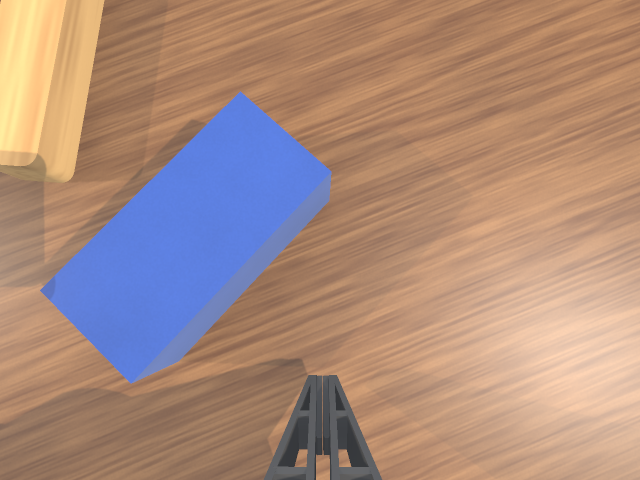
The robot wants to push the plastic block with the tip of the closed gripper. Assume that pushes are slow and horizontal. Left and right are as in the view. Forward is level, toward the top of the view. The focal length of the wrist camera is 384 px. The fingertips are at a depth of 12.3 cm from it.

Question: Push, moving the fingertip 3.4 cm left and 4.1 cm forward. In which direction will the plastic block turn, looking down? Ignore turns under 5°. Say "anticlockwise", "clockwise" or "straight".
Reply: straight
